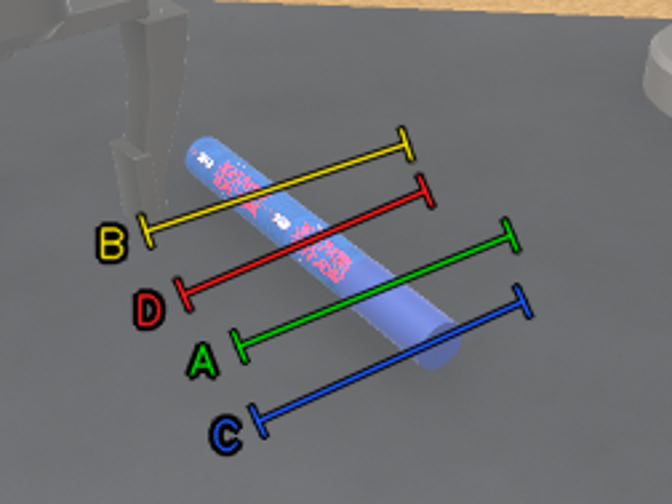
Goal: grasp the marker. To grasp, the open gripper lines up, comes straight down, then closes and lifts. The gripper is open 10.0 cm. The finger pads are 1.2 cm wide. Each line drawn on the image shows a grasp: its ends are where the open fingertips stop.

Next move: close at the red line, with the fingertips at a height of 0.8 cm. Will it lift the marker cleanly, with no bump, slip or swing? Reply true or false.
true
